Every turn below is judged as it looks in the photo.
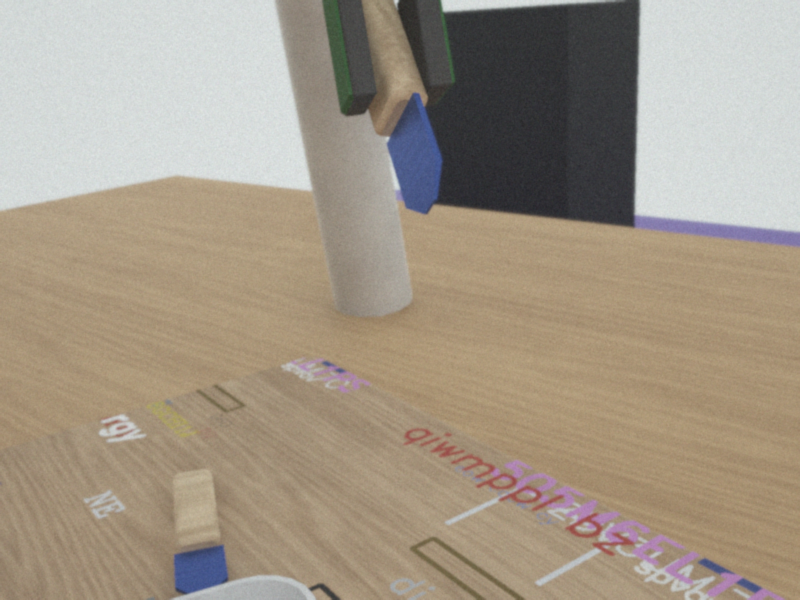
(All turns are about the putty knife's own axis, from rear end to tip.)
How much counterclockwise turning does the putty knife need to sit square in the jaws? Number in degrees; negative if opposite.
18
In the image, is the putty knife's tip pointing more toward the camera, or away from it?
Toward
